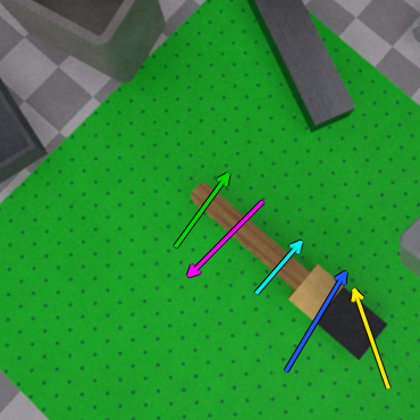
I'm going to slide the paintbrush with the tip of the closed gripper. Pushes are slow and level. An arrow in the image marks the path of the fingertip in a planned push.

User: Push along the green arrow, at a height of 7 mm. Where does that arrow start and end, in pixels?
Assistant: From (175, 246) to (227, 174)

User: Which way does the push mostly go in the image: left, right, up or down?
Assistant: up

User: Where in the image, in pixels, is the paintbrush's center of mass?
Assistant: (295, 275)

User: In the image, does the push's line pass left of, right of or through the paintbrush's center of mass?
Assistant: Left of it

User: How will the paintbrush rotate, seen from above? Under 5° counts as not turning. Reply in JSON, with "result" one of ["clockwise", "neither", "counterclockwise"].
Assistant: {"result": "clockwise"}
